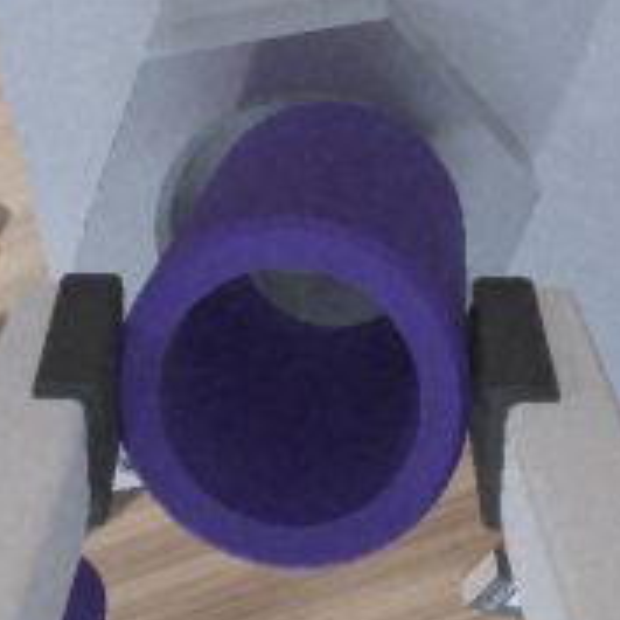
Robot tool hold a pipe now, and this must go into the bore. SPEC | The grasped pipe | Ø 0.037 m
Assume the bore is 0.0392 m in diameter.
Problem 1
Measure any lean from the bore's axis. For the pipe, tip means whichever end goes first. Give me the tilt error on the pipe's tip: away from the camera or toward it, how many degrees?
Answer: Away from the camera, 11°

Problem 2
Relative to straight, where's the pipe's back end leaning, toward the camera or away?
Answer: It's leaning toward the camera.

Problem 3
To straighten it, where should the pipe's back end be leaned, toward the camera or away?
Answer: It should be leaned away from the camera.

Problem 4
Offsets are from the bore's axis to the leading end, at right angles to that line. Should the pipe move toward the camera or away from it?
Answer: away

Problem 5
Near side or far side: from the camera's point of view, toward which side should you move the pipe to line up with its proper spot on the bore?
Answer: Far side

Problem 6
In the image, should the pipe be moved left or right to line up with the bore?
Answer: Left

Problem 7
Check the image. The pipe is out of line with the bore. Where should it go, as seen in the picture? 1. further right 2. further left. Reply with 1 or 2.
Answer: 2

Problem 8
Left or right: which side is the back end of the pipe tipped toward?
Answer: Left

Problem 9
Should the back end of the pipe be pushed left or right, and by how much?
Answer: Right, 5°
